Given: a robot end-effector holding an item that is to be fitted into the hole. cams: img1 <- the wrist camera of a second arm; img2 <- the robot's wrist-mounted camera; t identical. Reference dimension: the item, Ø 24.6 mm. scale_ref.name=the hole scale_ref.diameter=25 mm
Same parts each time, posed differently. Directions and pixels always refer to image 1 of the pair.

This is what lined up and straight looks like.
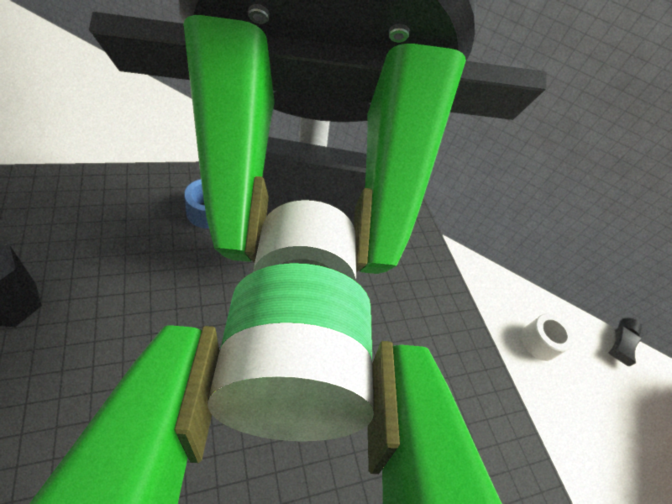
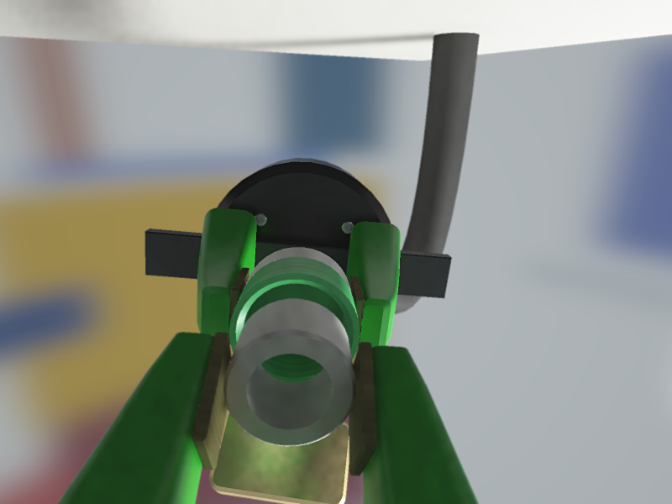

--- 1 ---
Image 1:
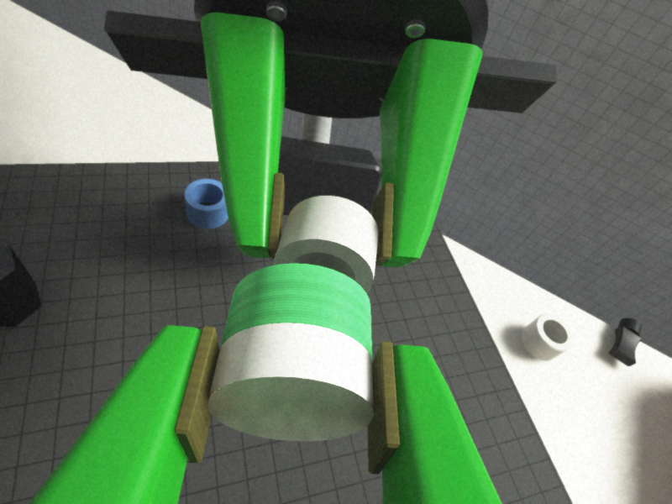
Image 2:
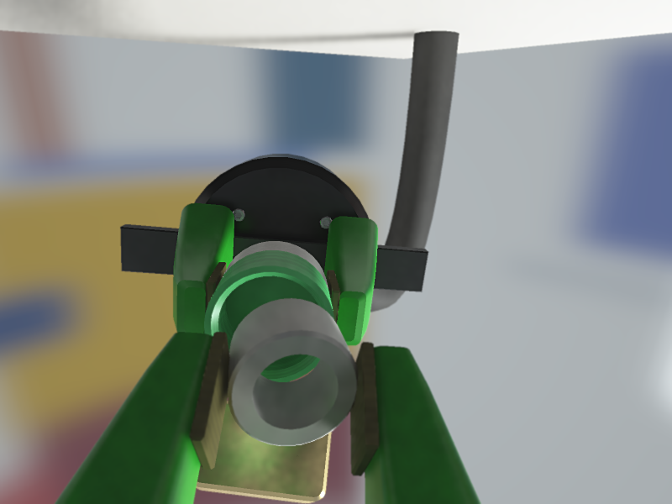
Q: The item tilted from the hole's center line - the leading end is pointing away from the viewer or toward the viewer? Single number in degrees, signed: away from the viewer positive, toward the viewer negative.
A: 0
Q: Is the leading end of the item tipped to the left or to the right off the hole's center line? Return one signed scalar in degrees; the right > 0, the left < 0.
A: -7
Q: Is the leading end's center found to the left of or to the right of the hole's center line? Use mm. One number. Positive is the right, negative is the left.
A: +4
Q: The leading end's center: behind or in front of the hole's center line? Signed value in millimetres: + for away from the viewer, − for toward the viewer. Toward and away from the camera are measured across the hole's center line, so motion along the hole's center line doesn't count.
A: -1
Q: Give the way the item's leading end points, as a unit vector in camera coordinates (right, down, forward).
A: [-0.15, 0.73, -0.67]

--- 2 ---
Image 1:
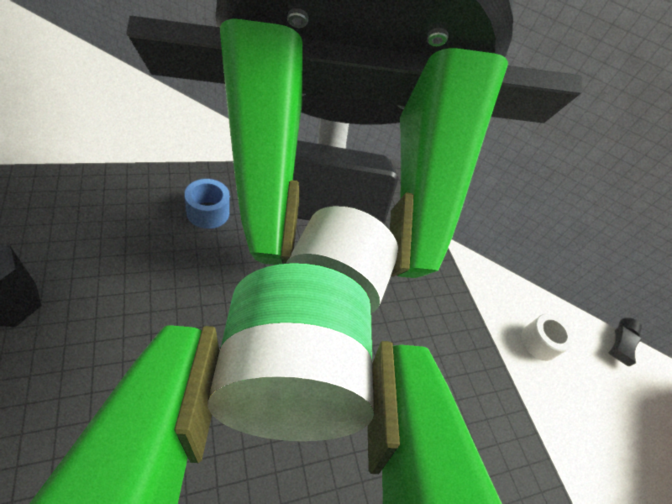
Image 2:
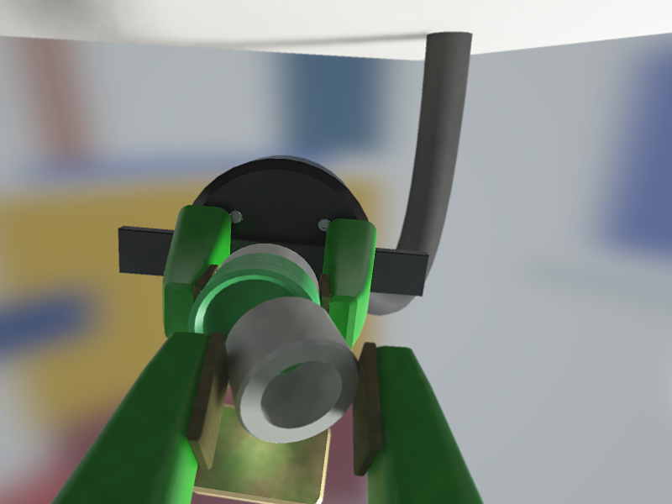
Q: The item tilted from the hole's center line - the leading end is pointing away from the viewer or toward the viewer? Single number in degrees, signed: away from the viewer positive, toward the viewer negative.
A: +8
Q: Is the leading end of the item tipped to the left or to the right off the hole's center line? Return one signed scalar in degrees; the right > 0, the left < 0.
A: -19
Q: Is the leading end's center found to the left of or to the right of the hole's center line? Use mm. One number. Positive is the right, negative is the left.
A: +7
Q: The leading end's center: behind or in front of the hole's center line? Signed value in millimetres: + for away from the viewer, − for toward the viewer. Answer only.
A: +1
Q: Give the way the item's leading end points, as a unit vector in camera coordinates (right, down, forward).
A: [-0.37, 0.76, -0.54]

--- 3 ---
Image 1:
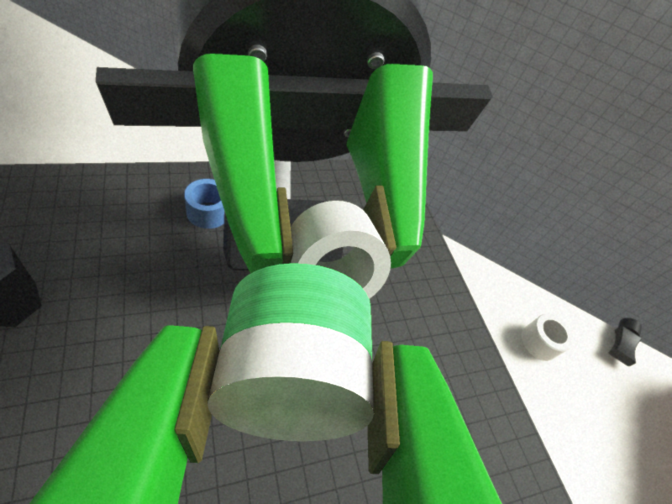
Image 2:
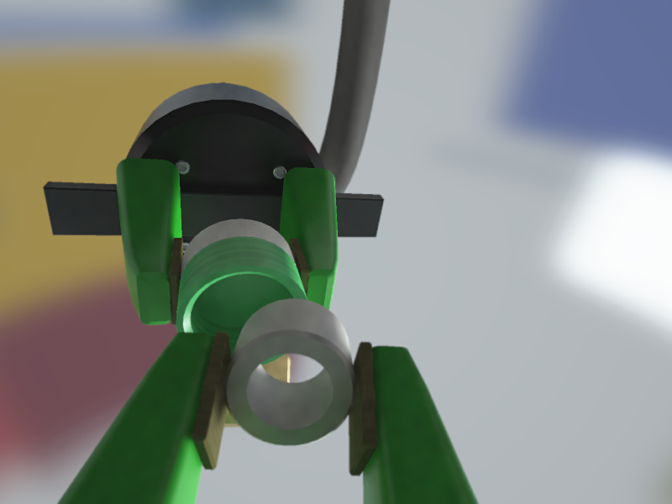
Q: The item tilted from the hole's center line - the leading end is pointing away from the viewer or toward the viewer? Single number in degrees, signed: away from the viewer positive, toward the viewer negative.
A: -14
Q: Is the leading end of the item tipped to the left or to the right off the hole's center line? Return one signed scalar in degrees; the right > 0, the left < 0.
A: +14
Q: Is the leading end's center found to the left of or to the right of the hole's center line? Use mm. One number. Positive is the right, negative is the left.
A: +9
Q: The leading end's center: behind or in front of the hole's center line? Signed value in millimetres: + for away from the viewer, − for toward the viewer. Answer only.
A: +1
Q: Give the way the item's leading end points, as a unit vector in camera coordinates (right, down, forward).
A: [0.23, 0.56, -0.80]

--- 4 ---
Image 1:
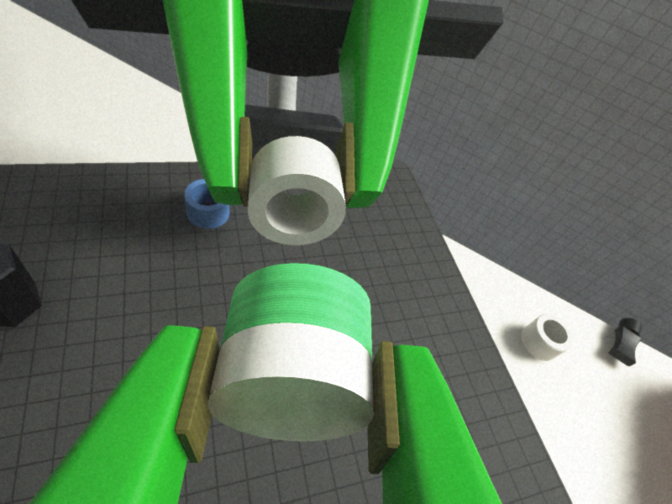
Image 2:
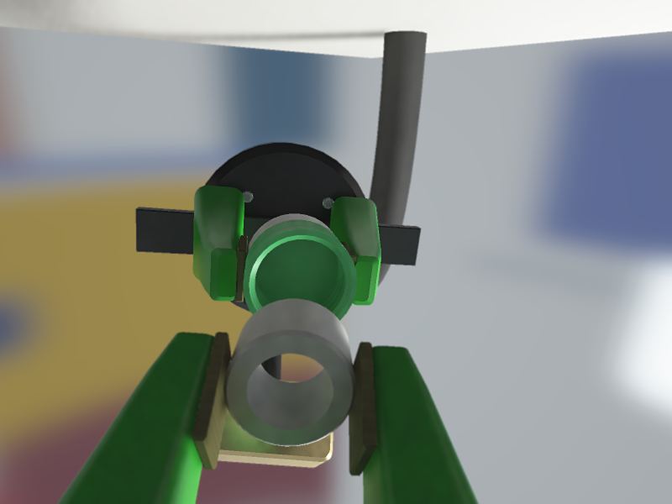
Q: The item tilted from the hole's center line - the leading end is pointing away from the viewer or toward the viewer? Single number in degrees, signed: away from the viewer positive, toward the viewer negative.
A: 0
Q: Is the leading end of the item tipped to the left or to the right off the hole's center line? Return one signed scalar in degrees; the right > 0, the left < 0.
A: +7
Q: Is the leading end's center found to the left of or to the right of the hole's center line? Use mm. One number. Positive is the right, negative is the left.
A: -4
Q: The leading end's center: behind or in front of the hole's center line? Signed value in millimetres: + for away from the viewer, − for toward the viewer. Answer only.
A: -7
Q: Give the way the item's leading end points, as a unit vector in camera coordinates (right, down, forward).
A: [0.09, 0.75, -0.65]
